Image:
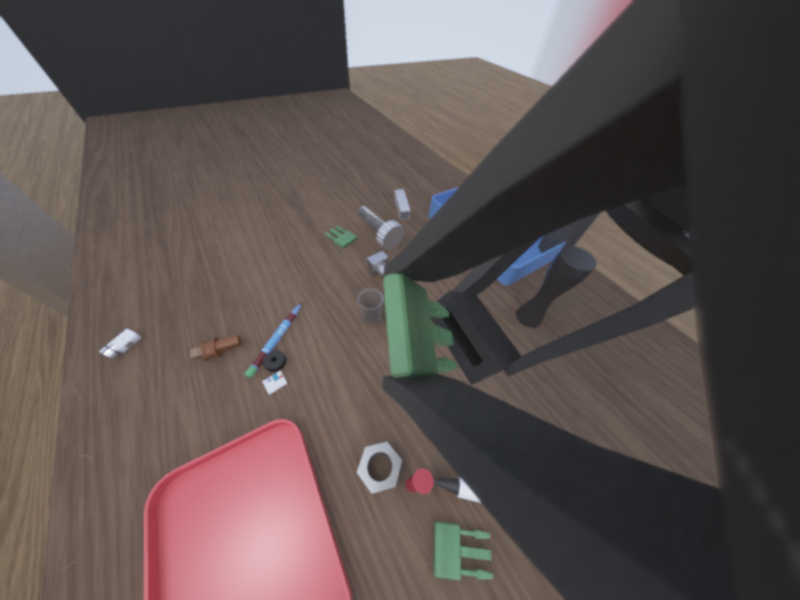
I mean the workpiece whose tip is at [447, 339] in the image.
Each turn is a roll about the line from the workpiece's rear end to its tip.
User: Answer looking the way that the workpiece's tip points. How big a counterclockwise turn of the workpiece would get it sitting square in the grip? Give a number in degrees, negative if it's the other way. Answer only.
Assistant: -12.1
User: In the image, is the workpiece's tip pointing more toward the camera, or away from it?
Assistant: Away
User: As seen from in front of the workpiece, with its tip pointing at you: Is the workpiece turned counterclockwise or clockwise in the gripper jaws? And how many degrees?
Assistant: Clockwise, 12.1°
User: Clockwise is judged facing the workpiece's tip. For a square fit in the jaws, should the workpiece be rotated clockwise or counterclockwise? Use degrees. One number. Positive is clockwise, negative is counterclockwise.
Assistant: -12.1
